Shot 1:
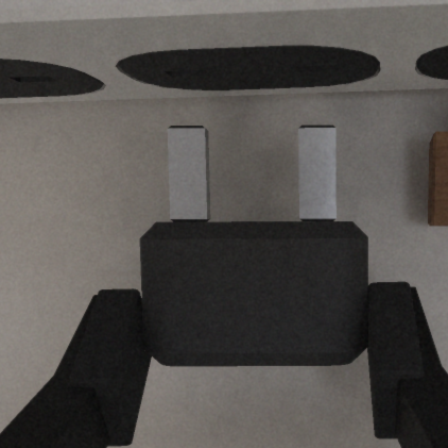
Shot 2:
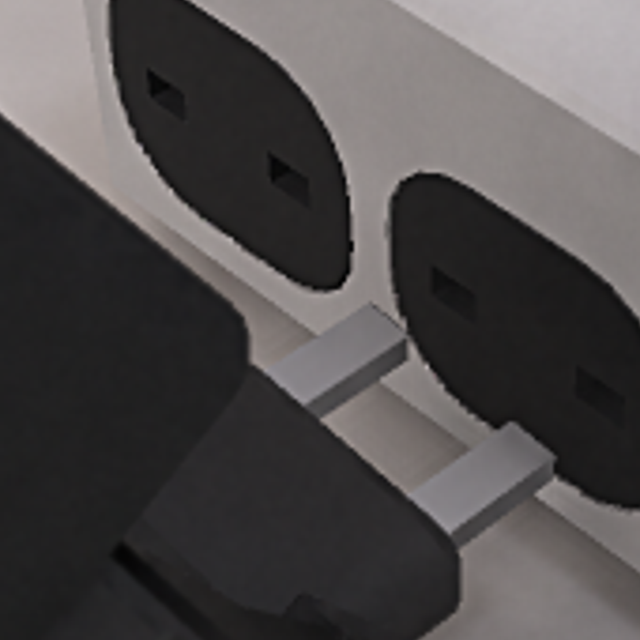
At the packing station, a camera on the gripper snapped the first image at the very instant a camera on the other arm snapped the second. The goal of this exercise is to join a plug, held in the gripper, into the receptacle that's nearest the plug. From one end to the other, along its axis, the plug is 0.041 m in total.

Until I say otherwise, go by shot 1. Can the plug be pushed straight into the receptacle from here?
Not yet. Twist the plug 5 degrees anticlockwise, as seen from its back end. Then guide it straight in.
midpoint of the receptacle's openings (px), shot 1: (252, 71)
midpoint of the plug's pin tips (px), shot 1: (252, 126)
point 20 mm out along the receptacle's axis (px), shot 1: (255, 191)
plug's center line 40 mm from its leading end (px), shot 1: (256, 358)
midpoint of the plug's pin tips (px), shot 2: (462, 387)
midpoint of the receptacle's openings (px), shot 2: (524, 344)
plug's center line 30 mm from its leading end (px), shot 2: (239, 541)
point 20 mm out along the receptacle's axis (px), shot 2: (387, 440)
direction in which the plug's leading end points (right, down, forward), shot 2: [0.69, -0.50, 0.52]
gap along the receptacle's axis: 9 mm
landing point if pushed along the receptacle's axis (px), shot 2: (523, 344)
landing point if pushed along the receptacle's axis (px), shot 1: (251, 71)
